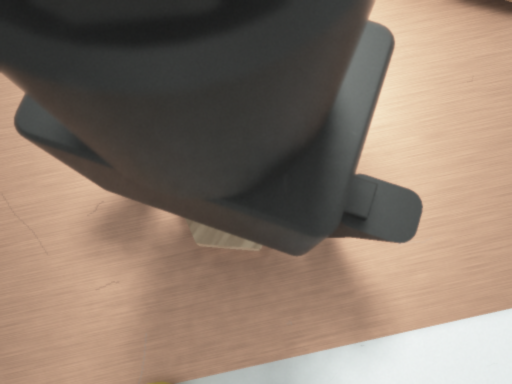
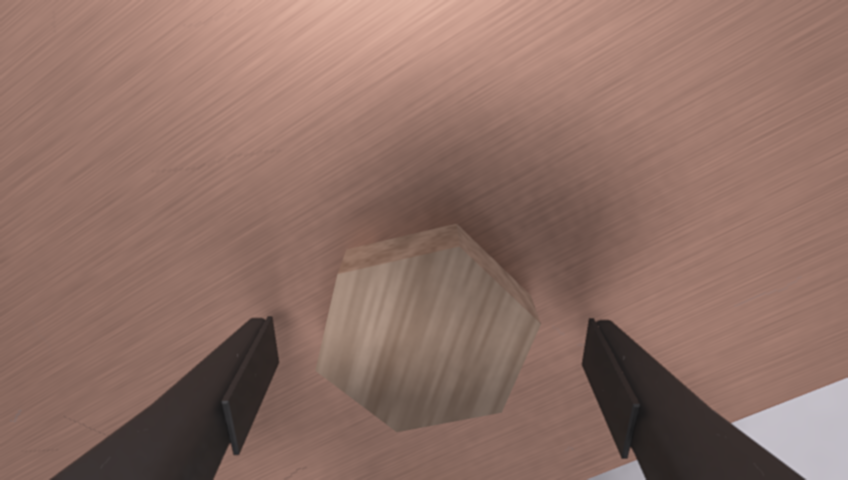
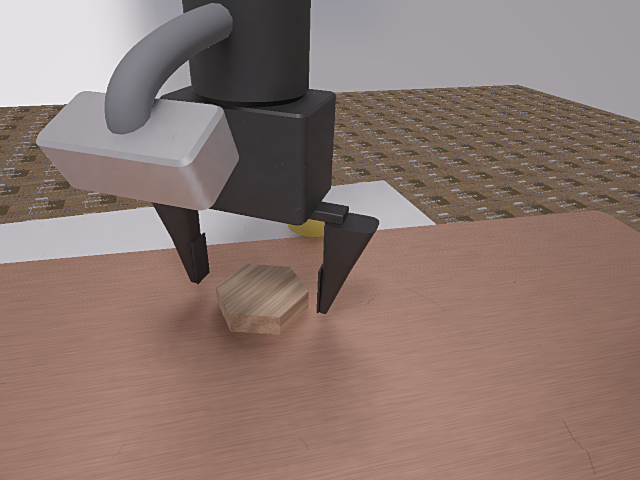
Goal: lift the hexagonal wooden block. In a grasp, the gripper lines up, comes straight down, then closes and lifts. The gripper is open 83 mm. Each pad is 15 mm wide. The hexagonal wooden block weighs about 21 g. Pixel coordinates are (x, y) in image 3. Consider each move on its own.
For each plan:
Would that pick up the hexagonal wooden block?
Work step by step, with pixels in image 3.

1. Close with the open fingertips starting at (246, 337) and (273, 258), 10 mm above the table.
Way in: clear.
The fingers overlap it by 4 mm from their tips.
Width at the pads: 53 mm
Once gripped, the pads press on it head-on.
Weight: about 21 g
Center of mass: (262, 296), 0 mm horizontally from the middle of where it's gripped
The pads can hold that.
Answer: Yes.

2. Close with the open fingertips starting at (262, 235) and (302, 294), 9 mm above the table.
Way in: a finger hits the hexagonal wooden block at (306, 288).
Answer: No.
